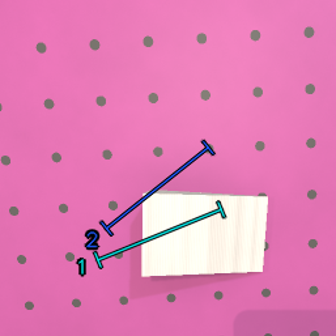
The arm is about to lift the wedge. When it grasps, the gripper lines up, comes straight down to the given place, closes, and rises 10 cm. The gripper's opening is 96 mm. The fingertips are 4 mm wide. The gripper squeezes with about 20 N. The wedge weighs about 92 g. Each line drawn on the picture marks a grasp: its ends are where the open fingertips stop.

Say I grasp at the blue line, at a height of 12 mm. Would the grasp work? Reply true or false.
false
